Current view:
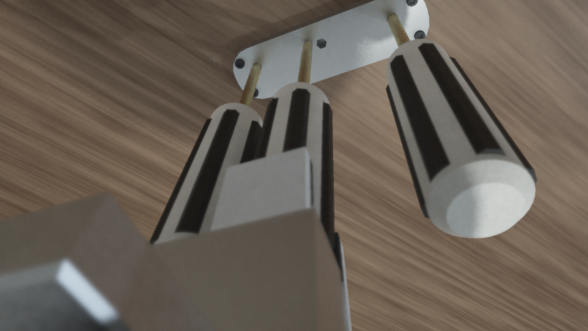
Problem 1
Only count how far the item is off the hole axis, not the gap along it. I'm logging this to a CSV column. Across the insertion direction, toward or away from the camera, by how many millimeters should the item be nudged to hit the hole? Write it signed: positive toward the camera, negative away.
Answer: 1

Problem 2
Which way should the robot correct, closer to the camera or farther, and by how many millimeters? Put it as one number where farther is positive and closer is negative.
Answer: -1 mm

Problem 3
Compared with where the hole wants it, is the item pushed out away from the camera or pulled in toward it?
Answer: Pushed out

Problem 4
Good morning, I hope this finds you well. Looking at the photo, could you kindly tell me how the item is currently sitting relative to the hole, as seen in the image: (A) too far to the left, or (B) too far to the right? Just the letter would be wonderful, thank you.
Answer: A

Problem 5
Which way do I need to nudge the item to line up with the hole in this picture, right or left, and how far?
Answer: Right, 6 mm

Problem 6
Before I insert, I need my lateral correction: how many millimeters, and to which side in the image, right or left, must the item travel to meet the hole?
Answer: 6 mm, right
